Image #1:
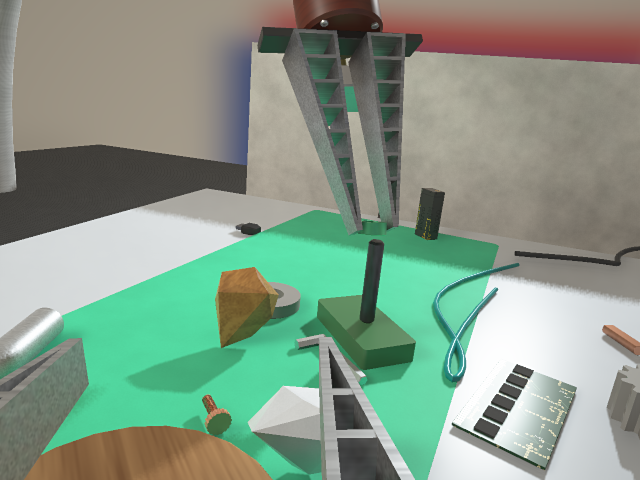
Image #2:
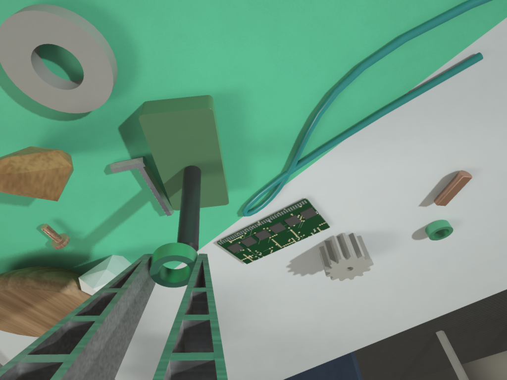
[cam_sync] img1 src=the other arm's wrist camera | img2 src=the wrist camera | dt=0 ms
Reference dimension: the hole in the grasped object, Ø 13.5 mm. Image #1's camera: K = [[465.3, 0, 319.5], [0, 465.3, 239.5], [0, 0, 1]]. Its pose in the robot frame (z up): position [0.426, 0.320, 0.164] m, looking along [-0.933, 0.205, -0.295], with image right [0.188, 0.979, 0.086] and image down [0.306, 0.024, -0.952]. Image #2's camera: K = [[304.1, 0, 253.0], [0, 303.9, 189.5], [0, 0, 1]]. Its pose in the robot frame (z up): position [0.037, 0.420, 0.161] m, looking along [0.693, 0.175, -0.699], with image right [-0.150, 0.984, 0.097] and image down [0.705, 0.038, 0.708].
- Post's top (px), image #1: (376,240)
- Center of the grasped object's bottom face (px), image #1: (369,233)
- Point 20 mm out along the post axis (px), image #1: (380,210)
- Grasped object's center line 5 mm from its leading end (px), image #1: (370,225)
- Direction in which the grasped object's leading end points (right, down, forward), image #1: [-0.07, 0.99, 0.10]
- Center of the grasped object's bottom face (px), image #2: (175,258)
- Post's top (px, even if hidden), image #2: (187,251)
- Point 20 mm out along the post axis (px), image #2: (184,292)
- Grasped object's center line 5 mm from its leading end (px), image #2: (174,267)
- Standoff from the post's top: 4.3 mm
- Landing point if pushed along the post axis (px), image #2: (176,250)
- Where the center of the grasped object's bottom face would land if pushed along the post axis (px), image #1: (369,240)

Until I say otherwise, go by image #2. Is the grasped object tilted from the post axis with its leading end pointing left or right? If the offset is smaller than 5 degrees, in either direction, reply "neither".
neither

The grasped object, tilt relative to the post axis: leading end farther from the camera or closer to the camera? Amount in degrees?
Farther, 11 degrees

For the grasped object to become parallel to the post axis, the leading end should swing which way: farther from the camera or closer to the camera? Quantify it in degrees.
Closer, 11 degrees

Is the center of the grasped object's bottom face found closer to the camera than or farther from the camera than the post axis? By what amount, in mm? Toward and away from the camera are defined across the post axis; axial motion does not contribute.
Closer, 0.4 mm

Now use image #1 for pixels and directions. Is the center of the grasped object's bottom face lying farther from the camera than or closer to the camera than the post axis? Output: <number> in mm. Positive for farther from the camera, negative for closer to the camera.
-1.0
